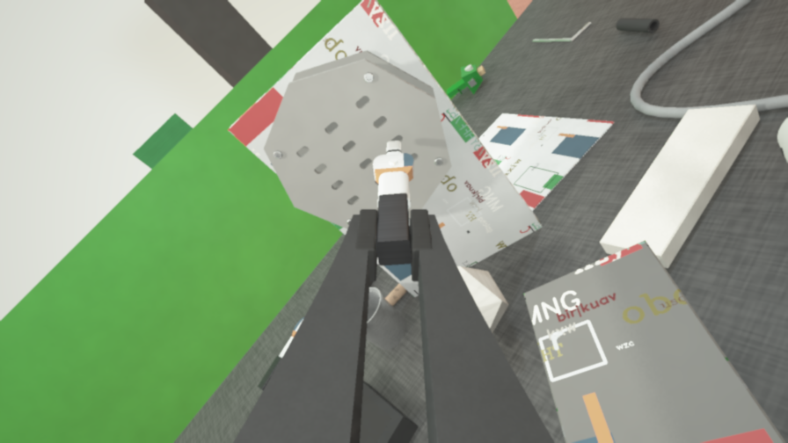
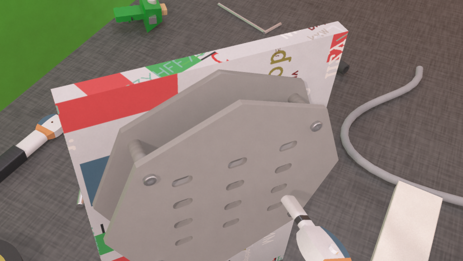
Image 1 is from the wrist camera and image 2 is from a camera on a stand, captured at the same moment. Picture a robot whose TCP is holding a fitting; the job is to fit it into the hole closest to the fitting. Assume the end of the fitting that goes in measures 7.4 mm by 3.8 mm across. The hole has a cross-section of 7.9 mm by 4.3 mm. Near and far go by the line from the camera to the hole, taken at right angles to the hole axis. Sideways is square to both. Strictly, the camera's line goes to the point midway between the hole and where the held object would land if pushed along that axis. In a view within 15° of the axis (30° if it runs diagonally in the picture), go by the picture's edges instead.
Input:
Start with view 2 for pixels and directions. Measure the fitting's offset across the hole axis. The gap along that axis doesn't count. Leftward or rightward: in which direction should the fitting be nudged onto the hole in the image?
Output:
Leftward

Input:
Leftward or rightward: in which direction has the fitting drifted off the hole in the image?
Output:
Rightward

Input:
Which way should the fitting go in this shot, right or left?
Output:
It should go left.

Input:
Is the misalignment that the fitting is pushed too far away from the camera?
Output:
No

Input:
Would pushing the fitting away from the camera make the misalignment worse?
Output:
No

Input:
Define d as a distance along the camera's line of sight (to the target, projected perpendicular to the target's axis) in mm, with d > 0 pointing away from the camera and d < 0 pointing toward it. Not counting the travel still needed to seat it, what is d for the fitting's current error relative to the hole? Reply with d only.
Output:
-1.7

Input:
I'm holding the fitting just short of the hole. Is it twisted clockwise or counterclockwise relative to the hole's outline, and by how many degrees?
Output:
Clockwise, 34 degrees.

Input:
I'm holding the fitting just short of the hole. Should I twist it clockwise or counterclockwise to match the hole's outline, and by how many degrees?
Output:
Counterclockwise, 34 degrees.
